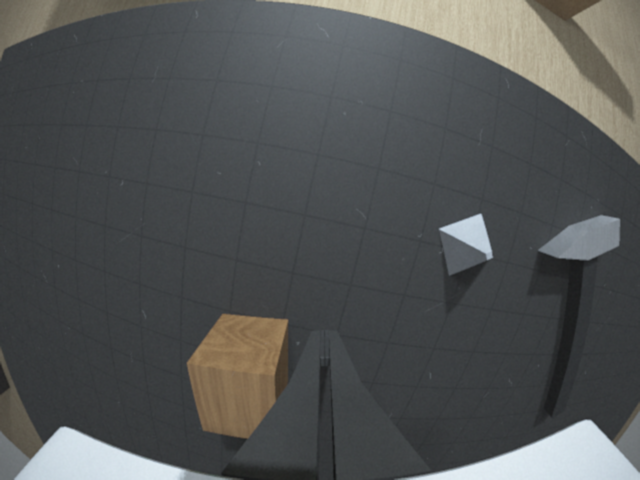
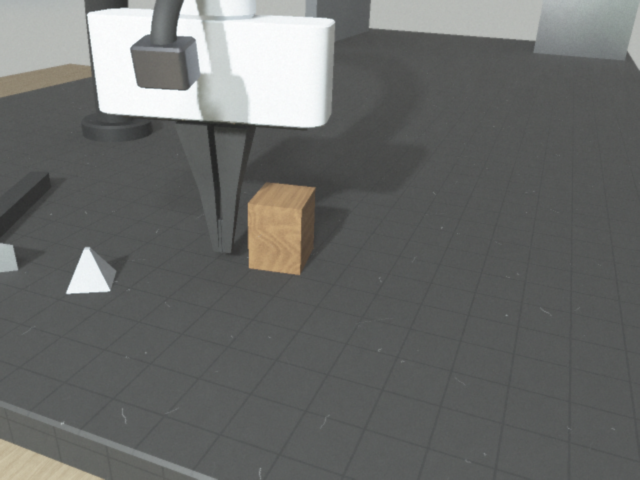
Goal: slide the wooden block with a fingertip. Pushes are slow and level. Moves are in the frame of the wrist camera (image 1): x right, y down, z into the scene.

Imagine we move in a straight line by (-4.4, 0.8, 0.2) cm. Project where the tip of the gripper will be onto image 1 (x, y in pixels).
(249, 343)

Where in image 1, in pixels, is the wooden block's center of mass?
(246, 374)

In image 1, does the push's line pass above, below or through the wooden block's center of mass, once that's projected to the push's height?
Above it

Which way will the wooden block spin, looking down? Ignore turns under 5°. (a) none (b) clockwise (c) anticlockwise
c

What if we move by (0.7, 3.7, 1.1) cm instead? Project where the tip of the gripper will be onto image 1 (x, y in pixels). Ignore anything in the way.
(334, 380)

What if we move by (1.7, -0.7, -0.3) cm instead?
(354, 322)
